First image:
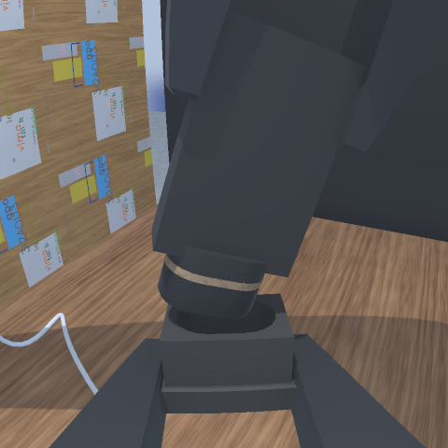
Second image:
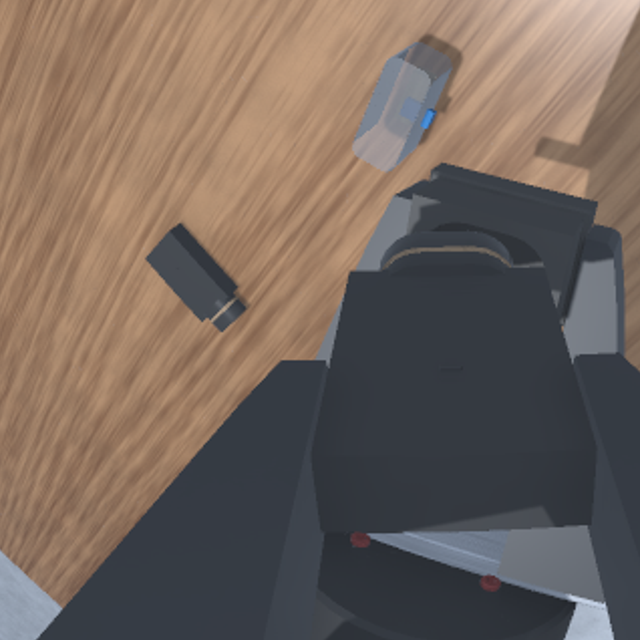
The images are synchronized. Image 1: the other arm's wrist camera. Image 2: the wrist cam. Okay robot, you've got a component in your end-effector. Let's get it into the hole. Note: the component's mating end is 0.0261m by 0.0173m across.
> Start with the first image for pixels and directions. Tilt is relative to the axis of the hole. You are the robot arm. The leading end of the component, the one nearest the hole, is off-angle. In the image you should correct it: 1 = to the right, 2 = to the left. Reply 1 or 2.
1
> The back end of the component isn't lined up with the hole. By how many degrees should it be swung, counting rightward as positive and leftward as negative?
-18°
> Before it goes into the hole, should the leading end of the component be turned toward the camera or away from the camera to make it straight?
toward
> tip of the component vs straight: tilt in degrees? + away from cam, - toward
+3°
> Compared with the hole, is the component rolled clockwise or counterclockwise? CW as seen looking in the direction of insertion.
counterclockwise
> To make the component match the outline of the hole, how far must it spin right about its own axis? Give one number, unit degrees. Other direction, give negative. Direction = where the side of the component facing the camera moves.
-11
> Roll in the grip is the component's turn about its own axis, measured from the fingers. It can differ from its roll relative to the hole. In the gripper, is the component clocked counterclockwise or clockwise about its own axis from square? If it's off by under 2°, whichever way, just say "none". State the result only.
none
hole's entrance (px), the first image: (225, 315)
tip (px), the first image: (204, 298)
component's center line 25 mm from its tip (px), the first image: (232, 213)
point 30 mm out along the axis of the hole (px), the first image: (223, 208)
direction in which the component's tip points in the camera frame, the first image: [-0.31, 0.91, 0.27]
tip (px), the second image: (446, 270)
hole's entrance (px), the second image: (480, 271)
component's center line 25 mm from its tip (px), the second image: (448, 330)
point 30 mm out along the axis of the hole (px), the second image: (434, 327)
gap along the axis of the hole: 5.1 mm
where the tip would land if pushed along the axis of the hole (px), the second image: (454, 262)
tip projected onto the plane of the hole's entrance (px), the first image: (205, 315)
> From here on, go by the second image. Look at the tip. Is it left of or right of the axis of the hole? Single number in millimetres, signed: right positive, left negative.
-5.5
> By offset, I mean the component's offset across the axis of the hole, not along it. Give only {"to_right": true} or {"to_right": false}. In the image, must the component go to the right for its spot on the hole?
{"to_right": true}
